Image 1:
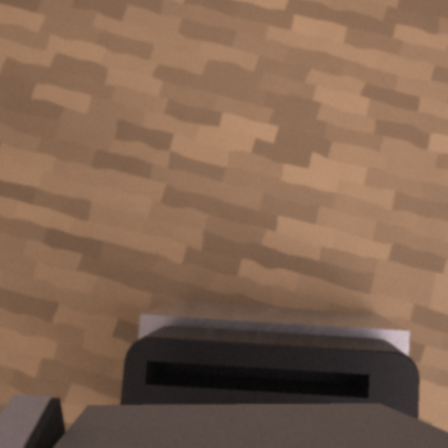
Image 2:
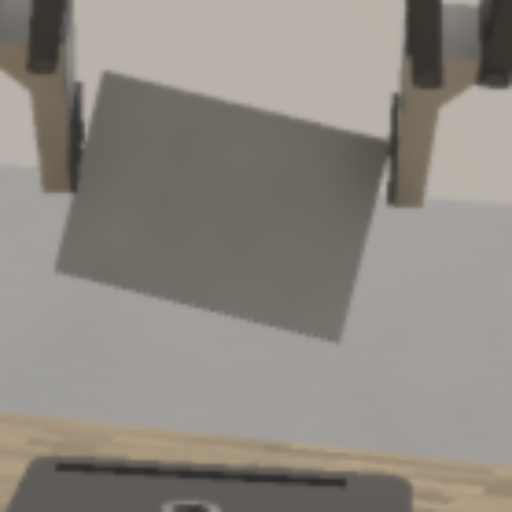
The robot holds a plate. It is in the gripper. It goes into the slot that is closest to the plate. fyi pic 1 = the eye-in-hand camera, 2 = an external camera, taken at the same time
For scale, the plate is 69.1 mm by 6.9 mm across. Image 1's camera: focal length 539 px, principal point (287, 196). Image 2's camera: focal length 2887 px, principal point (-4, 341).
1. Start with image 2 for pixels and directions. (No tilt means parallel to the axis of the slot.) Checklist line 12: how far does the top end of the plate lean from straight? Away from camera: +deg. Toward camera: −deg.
5.4°
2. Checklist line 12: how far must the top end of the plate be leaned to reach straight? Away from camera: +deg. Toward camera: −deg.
-5.4°
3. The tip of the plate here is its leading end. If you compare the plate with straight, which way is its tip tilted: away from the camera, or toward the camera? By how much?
Toward the camera, 5.4 degrees
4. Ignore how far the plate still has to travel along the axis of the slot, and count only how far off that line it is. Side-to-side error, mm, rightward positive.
-2.2 mm
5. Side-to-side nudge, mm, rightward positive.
2.2 mm
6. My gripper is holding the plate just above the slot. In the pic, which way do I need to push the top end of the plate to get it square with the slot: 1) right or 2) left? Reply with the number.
2
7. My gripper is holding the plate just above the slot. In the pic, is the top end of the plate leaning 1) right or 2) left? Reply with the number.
1
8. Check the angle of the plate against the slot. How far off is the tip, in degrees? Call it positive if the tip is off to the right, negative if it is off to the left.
-11.9°
